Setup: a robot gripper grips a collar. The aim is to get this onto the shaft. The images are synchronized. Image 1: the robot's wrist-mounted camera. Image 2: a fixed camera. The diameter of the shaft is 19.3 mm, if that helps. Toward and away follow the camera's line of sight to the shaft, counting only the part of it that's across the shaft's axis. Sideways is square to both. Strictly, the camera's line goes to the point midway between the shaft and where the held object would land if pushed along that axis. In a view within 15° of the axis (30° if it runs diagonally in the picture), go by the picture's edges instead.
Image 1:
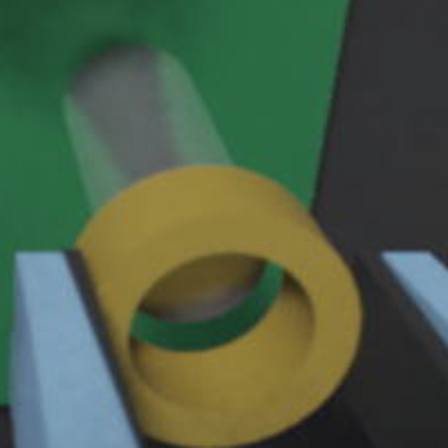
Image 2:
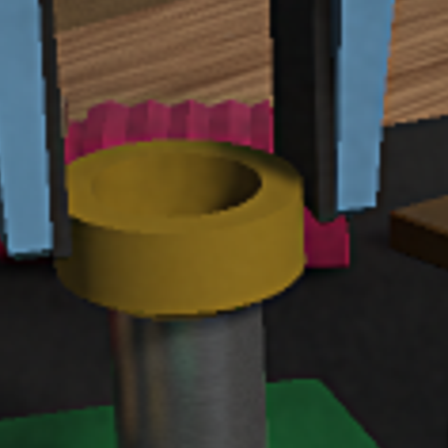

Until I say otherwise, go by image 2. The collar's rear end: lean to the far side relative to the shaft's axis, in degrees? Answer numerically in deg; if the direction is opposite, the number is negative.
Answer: -4
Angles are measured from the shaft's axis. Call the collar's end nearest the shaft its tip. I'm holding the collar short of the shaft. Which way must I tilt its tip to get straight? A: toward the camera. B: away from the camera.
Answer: A
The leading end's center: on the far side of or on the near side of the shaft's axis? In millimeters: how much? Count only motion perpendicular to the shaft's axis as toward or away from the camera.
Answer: 0.4 mm to the far side
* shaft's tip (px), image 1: (188, 258)
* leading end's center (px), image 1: (195, 279)
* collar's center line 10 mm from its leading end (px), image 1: (219, 329)
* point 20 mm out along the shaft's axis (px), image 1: (232, 371)
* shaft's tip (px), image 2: (183, 293)
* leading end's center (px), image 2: (181, 264)
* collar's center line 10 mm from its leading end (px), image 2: (177, 190)
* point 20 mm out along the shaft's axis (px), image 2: (175, 138)
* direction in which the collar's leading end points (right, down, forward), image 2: [-0.05, 0.87, 0.49]
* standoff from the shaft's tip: 3.6 mm
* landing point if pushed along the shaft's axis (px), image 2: (183, 291)
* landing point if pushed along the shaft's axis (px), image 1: (188, 260)
